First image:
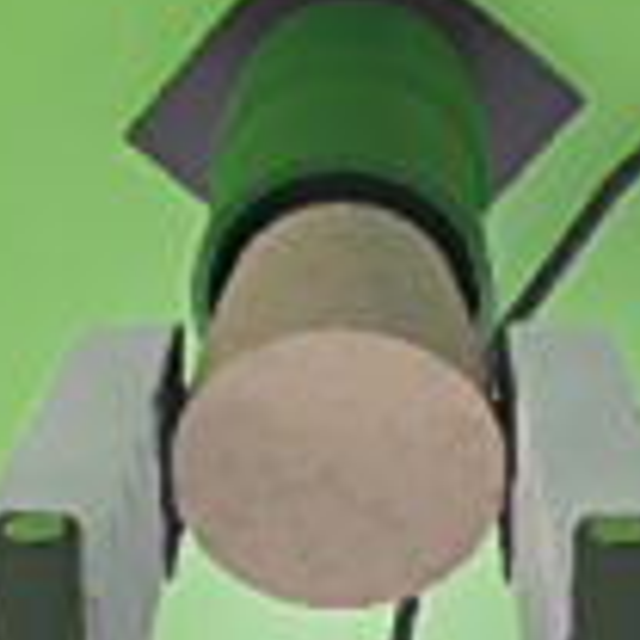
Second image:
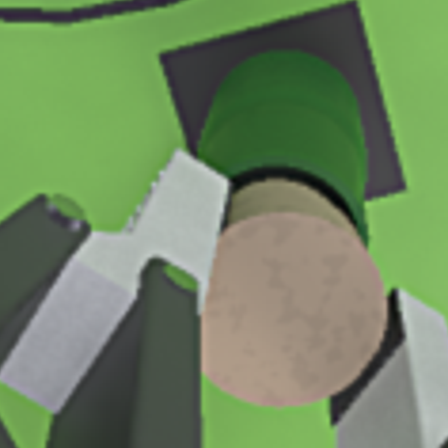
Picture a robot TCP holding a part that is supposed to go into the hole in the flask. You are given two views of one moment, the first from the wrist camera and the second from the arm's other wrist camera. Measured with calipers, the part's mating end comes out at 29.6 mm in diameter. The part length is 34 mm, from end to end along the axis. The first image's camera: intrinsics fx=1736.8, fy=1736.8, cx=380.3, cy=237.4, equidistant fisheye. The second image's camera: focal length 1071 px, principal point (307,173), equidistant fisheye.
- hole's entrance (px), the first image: (342,301)
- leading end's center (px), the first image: (342,307)
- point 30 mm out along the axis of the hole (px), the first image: (336,415)
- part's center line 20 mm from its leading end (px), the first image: (340,401)
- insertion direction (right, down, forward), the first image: [0.00, -0.32, 0.95]
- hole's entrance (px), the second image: (276,244)
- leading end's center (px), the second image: (276,247)
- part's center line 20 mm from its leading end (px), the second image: (280,283)
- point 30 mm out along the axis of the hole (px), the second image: (271,318)
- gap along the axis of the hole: 1.6 mm
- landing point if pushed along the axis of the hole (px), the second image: (276,244)
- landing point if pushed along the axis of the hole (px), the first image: (342,301)
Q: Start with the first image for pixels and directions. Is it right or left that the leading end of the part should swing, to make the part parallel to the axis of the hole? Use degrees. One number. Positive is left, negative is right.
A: -1
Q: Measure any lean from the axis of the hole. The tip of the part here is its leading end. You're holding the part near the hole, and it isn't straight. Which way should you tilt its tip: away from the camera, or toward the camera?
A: away
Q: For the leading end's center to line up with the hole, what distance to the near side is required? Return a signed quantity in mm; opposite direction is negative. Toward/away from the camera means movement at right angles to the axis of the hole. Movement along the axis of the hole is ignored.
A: 0.0
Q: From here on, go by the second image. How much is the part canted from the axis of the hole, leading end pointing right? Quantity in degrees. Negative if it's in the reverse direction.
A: -3
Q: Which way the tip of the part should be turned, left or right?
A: It should be turned to the right.
